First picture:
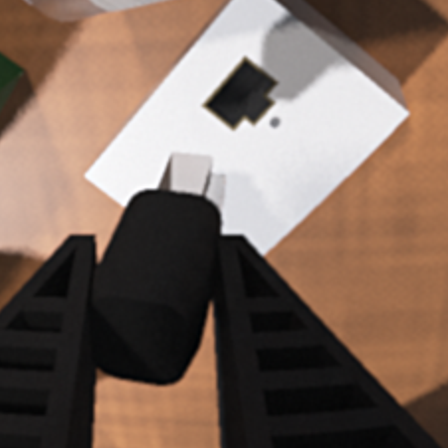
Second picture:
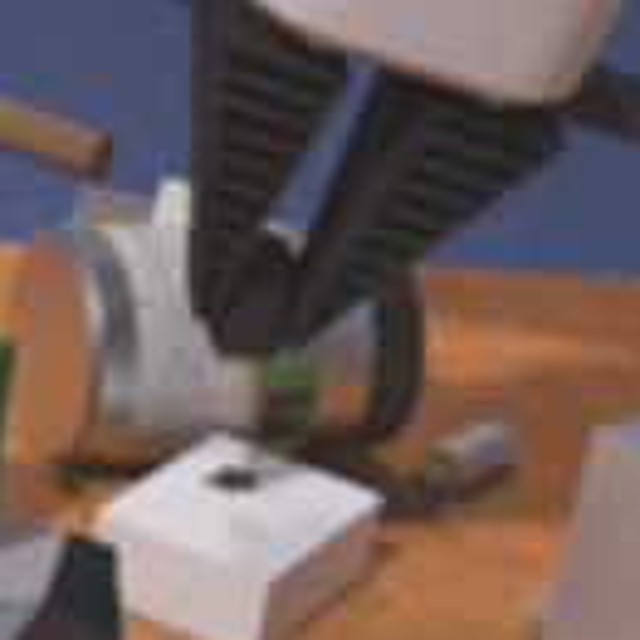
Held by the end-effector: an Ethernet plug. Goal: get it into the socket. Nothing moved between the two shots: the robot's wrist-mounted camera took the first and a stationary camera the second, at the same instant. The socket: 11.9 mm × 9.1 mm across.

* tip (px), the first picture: [191, 183]
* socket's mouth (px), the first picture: [239, 94]
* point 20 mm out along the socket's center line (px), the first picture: [226, 140]
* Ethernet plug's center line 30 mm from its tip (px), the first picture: [151, 304]
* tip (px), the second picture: [227, 408]
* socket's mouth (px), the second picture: [230, 479]
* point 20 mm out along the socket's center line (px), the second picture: [246, 393]
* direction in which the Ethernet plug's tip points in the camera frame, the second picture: [-0.09, 0.91, 0.39]
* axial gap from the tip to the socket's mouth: 20.0 mm
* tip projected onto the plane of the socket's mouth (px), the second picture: [211, 495]
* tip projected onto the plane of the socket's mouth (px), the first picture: [209, 133]

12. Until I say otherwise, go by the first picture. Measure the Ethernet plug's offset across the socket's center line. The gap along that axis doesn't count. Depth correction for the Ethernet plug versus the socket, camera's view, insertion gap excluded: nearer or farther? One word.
nearer

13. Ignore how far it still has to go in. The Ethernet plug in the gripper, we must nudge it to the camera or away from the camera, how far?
To the camera, 9.3 mm.

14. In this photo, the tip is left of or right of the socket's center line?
left

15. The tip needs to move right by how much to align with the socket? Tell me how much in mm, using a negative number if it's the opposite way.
3.2

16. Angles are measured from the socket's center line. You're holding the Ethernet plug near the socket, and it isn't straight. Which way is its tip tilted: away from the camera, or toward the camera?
toward

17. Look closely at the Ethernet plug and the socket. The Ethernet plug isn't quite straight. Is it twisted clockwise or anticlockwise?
anticlockwise

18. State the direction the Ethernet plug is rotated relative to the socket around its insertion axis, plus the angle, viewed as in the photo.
counterclockwise, 36°

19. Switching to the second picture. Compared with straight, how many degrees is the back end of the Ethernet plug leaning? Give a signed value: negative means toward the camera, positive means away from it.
-2°

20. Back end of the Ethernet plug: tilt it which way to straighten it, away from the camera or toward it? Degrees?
Away from the camera, 2°
